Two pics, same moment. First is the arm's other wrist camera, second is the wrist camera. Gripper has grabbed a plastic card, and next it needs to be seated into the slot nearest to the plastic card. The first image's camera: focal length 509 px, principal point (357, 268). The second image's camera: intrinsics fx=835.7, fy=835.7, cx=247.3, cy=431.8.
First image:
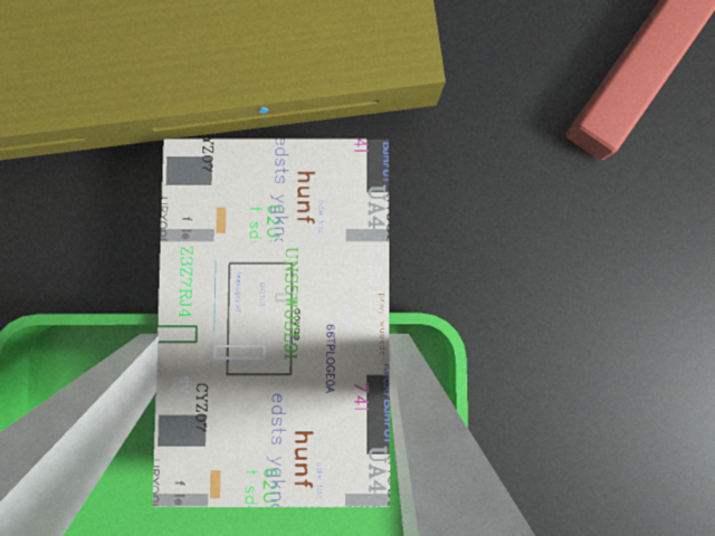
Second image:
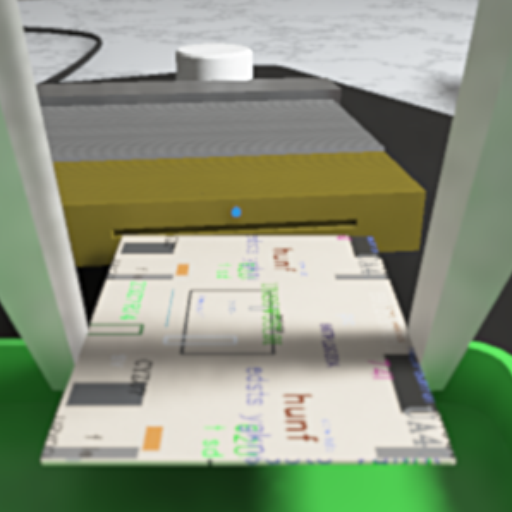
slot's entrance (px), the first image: (266, 115)
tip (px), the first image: (276, 139)
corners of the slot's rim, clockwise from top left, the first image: (158, 128), (372, 101), (372, 103), (160, 130)
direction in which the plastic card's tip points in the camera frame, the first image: [0.00, -1.00, 0.08]
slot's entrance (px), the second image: (236, 228)
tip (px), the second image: (247, 237)
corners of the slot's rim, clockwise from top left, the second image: (118, 230), (350, 221), (350, 226), (118, 236)
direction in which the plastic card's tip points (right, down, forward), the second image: [0.00, -0.54, 0.84]
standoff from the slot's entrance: 6.1 mm
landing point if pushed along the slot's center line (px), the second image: (244, 228)
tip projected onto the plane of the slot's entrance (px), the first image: (273, 114)
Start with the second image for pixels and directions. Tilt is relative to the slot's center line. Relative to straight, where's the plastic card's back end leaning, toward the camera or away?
It's leaning toward the camera.
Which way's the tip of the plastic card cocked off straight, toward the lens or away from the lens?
Away
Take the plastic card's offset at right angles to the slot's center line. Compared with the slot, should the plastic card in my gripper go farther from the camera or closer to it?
It should go closer to the camera.
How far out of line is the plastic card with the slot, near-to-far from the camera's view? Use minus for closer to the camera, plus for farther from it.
+0.6 mm
